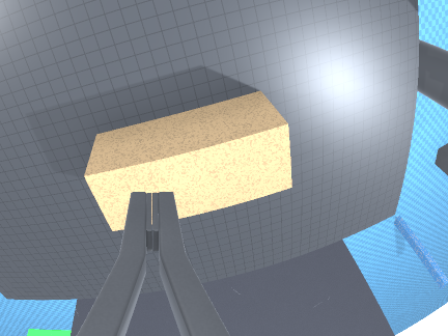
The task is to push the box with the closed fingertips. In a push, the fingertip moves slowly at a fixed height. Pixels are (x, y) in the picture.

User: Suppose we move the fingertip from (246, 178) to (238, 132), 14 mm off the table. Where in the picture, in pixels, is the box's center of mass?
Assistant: (189, 161)

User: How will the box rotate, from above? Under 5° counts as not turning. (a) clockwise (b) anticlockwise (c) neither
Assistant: b
